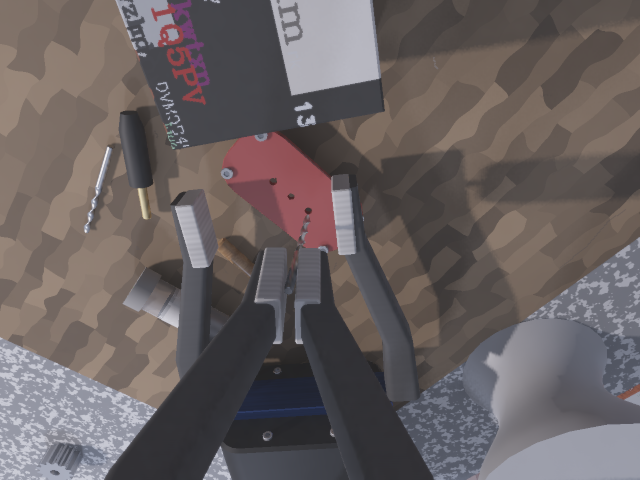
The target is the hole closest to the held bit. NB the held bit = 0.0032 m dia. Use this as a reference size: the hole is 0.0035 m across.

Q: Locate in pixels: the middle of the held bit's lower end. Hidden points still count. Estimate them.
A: (308, 217)
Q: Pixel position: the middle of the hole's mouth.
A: (308, 210)
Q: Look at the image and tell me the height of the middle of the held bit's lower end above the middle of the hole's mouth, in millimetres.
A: 10.7
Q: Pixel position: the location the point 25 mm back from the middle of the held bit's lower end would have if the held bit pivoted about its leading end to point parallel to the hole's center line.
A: (304, 249)
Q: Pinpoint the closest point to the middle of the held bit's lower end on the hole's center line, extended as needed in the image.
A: (307, 222)
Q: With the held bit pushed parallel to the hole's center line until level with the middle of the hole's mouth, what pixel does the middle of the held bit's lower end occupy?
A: (309, 206)
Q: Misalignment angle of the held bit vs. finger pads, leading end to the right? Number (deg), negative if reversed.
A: +6
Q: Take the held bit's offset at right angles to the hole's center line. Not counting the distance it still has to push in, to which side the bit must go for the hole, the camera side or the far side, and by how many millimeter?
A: To the far side, 2.5 mm.
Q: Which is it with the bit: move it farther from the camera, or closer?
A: Move it farther from the camera, 2.5 mm.
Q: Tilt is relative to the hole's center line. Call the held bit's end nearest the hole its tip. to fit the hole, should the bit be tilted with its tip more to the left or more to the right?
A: left
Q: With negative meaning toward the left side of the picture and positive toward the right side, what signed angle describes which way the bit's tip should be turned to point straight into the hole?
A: -5°
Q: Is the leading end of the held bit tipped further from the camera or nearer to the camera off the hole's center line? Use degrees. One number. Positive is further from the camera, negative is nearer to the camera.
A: -1
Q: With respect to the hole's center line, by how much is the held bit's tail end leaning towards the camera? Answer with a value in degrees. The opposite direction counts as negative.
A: -1
